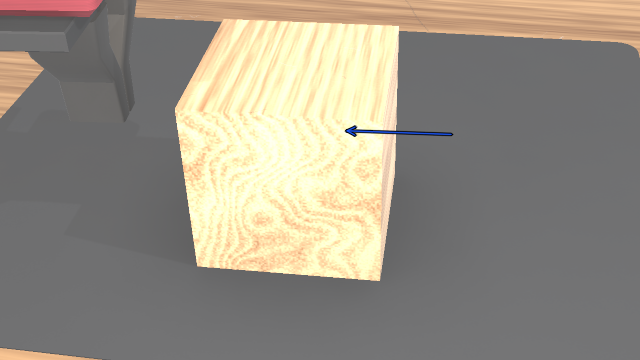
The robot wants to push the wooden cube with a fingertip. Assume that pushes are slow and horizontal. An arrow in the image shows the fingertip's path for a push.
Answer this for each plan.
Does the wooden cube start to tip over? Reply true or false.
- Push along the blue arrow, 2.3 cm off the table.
false
